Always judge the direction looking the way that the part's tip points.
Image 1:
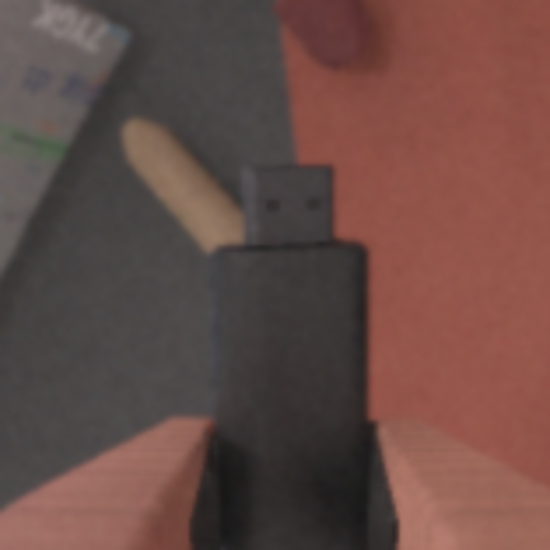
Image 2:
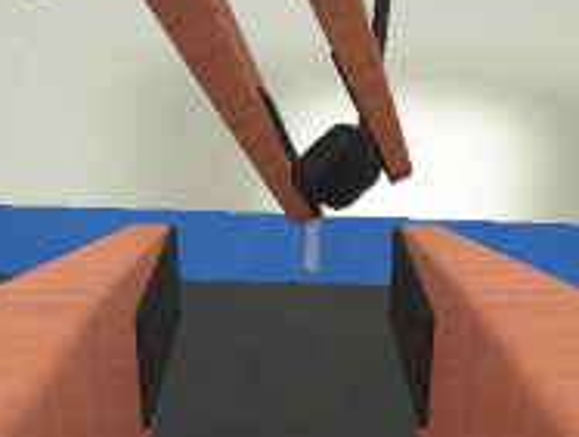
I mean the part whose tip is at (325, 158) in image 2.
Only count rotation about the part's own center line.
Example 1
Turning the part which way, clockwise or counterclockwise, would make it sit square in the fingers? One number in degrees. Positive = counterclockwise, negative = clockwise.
18.3

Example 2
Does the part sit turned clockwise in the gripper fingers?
Yes
